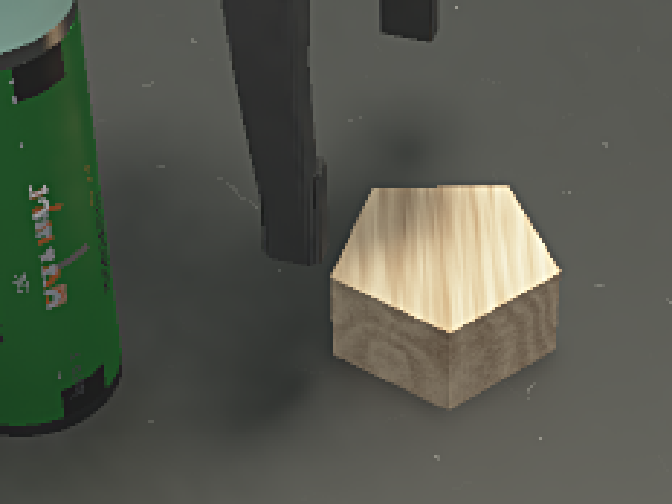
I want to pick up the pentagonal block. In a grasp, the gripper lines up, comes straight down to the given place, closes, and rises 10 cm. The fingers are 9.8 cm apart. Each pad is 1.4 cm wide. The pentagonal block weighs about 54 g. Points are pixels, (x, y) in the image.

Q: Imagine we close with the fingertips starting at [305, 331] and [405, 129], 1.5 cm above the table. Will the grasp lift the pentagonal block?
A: No.
